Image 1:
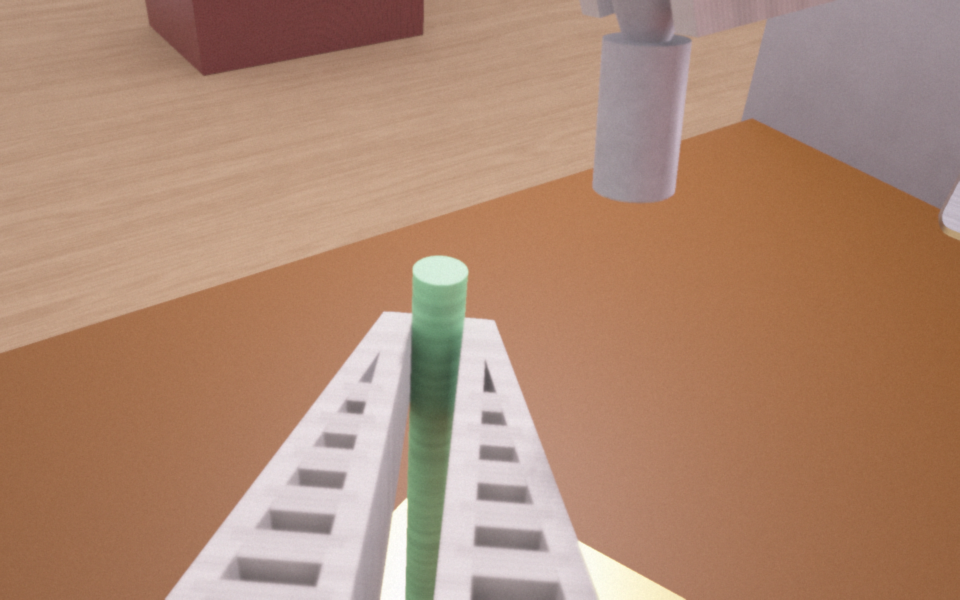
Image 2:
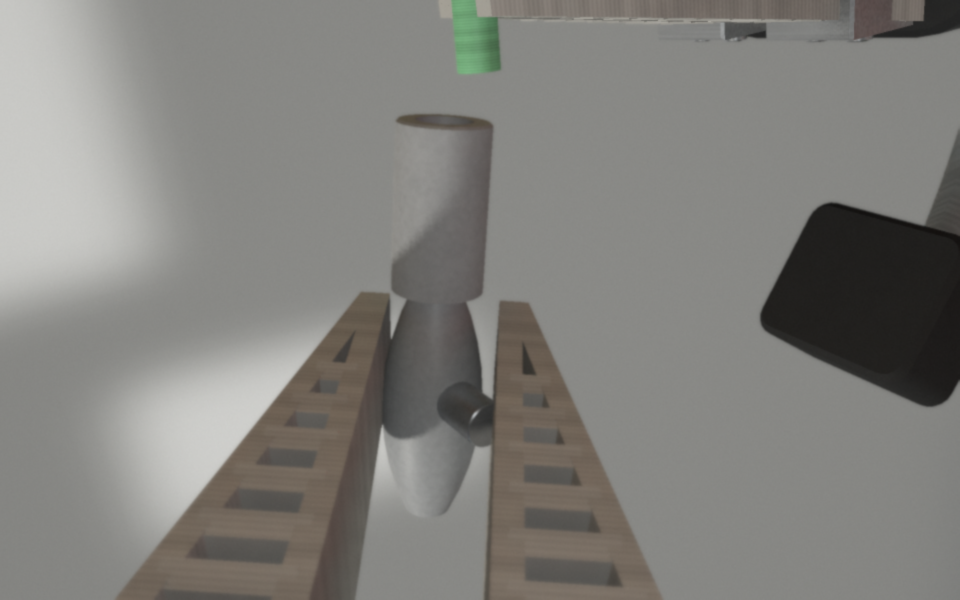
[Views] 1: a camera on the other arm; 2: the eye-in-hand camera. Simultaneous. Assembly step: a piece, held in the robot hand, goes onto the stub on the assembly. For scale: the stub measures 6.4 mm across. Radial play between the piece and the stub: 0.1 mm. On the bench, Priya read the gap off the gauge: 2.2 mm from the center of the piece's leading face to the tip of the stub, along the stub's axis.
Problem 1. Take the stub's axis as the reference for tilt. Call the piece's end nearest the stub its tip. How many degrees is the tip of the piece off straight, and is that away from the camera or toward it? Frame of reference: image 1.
7°, toward the camera
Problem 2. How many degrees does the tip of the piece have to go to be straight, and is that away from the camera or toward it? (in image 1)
7°, away from the camera
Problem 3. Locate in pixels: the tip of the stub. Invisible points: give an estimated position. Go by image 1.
(440, 270)
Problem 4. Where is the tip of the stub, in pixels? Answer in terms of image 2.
(479, 71)
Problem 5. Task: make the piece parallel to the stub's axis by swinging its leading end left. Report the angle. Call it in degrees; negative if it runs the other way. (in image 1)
4
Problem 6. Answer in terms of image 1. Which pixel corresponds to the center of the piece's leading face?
(633, 190)
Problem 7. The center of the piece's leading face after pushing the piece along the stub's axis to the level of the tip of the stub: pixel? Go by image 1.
(630, 204)
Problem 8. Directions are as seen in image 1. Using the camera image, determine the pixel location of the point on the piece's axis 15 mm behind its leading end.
(643, 77)
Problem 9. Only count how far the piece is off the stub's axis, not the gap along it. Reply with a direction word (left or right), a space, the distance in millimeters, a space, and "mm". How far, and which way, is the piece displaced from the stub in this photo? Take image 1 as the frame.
right 22.7 mm
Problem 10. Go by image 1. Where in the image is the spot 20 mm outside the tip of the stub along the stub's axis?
(448, 106)
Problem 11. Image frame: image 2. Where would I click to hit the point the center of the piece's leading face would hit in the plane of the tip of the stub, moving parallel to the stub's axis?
(442, 99)
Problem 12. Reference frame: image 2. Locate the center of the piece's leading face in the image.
(444, 120)
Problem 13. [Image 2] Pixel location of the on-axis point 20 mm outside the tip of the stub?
(489, 205)
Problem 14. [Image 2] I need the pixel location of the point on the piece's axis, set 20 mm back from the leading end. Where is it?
(437, 289)
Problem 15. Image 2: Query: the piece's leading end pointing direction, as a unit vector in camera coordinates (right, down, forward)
[0.06, -0.94, -0.33]
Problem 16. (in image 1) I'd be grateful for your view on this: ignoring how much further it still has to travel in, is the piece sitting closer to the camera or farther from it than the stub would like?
farther
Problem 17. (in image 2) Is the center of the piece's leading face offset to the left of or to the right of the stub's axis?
Left
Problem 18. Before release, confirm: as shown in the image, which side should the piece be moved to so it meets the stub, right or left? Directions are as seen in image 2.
Right
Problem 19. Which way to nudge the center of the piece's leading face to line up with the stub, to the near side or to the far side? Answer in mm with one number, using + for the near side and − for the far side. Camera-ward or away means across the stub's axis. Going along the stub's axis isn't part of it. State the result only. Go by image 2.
-31.6
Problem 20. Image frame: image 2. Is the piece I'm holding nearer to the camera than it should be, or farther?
It's nearer than it should be.
